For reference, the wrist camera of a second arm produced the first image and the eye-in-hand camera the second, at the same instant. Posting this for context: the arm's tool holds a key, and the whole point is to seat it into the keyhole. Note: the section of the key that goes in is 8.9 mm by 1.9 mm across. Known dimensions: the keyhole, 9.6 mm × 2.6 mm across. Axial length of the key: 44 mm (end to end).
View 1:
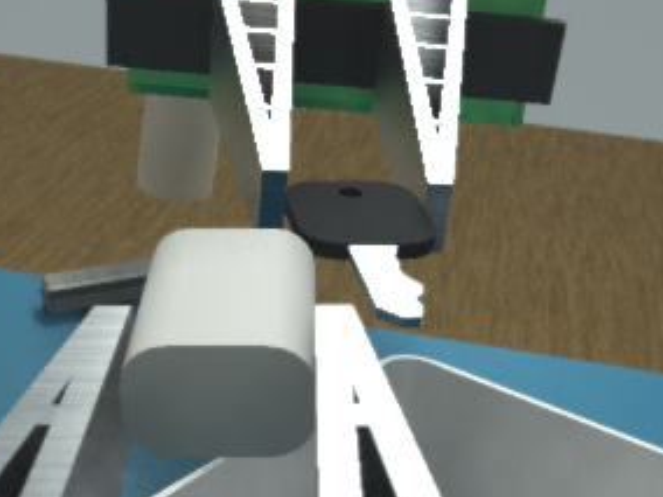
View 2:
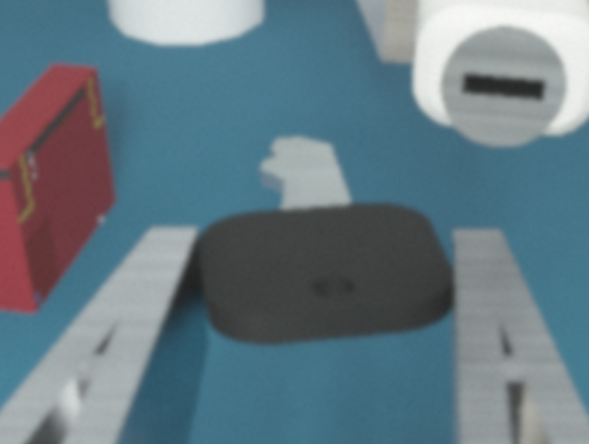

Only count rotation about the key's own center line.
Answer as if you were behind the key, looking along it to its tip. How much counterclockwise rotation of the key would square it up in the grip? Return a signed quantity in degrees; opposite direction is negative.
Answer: 0
